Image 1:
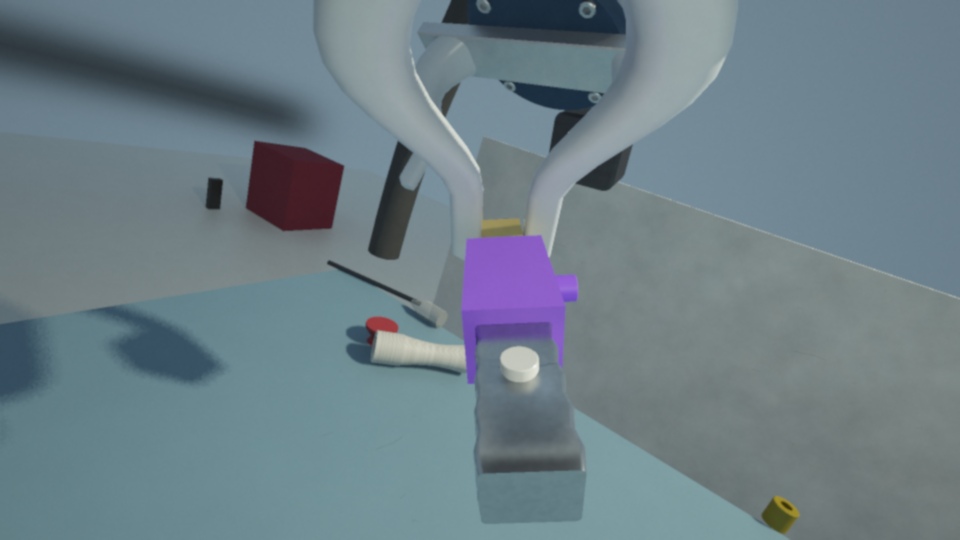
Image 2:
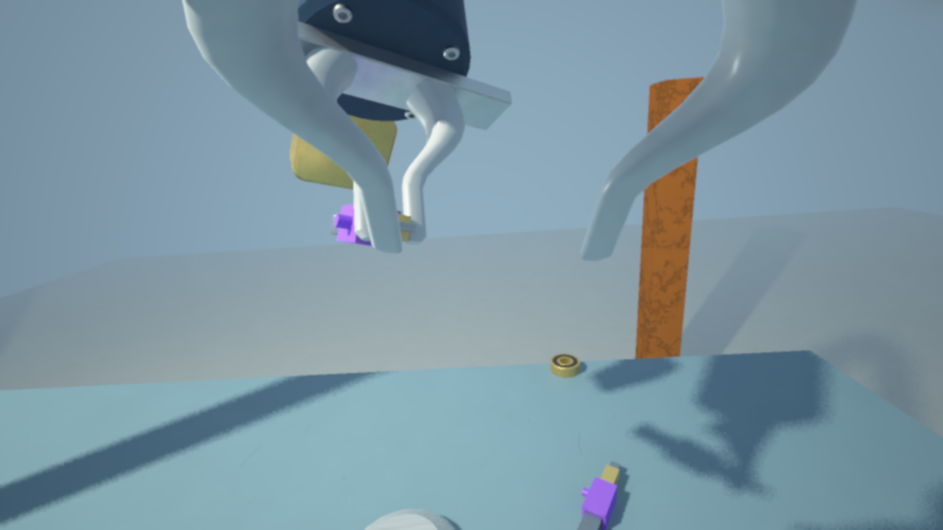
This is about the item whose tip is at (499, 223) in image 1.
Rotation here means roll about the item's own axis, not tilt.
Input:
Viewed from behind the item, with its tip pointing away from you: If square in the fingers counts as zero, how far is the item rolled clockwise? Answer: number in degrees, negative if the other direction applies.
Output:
-5
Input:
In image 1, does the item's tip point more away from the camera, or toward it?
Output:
Away
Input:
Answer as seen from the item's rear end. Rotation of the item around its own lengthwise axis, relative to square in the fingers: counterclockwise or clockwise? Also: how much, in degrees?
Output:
Counterclockwise, 5°
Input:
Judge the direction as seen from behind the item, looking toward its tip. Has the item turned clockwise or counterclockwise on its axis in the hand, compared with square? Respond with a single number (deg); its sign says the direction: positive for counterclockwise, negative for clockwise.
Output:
5
